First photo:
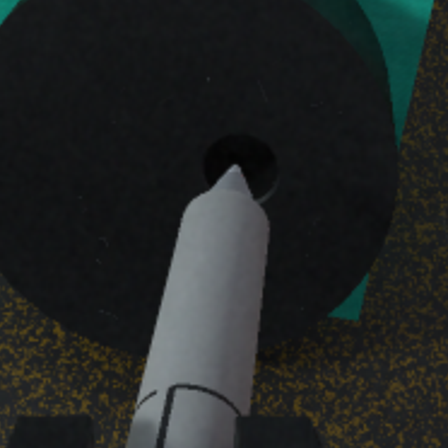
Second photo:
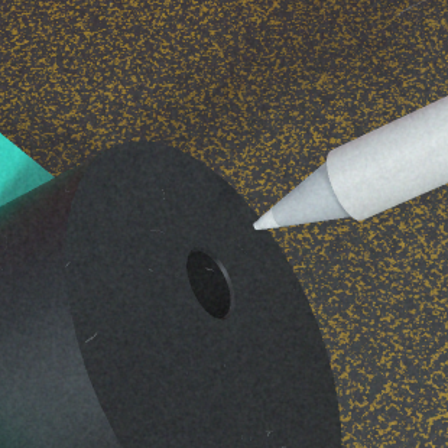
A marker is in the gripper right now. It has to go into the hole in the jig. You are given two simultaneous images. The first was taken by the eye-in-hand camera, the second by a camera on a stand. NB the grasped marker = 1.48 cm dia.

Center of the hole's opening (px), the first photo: (240, 171)
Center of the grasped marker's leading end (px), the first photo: (235, 168)
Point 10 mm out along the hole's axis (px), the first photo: (236, 193)
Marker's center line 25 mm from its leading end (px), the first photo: (223, 237)
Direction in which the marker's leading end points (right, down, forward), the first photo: [0.14, -0.46, 0.88]
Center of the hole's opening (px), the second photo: (211, 283)
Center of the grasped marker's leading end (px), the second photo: (255, 226)
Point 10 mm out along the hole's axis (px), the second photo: (249, 266)
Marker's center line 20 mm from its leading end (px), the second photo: (339, 188)
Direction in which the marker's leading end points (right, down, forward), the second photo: [-0.84, 0.33, 0.43]
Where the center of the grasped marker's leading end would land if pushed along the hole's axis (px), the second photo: (181, 261)
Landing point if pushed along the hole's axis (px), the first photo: (243, 125)
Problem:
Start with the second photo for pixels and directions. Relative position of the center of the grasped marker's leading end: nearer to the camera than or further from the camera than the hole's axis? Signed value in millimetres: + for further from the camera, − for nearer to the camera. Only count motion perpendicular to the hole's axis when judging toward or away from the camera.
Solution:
-7.6
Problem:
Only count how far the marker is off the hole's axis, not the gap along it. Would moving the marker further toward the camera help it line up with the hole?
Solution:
No
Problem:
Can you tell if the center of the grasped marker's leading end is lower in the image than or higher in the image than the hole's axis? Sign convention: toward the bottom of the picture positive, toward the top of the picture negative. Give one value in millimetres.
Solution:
-6.8
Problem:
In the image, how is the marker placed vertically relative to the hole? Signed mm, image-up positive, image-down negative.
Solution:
+6.8 mm
